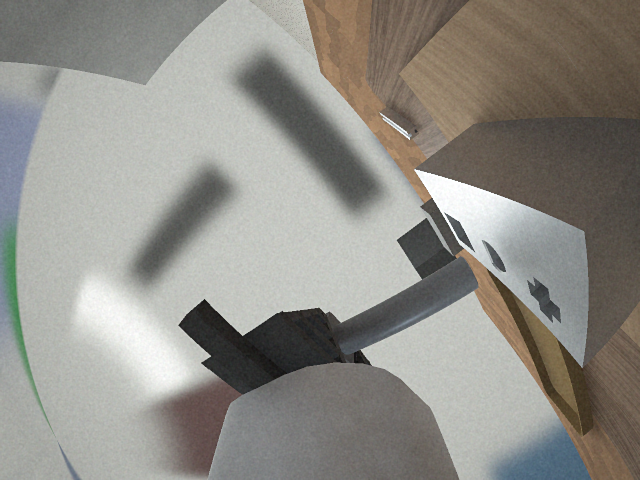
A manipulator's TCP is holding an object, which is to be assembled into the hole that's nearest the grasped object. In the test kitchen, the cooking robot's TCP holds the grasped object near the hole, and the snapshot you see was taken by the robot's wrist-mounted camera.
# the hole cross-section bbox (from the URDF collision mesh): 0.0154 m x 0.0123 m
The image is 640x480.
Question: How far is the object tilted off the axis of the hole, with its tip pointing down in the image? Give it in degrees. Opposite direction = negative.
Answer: 5

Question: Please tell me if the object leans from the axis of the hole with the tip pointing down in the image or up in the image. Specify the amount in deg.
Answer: 5° down

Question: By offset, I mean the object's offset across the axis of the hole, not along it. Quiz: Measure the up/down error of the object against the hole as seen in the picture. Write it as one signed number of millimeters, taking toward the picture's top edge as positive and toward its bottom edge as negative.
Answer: +1 mm

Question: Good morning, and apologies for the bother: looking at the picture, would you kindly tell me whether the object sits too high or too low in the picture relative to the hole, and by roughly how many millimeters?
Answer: Too high, by 1 mm

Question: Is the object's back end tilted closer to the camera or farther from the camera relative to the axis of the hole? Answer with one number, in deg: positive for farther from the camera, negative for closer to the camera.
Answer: 2

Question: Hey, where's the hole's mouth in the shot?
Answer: [493, 257]

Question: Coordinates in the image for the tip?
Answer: [470, 271]

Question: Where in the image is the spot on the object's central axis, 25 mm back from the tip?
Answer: [416, 303]

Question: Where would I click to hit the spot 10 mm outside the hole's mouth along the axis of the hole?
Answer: [474, 272]

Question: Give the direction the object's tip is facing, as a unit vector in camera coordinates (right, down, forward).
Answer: [0.79, -0.52, -0.32]

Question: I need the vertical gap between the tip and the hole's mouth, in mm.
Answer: 11

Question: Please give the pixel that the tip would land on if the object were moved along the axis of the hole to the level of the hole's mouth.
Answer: [492, 254]
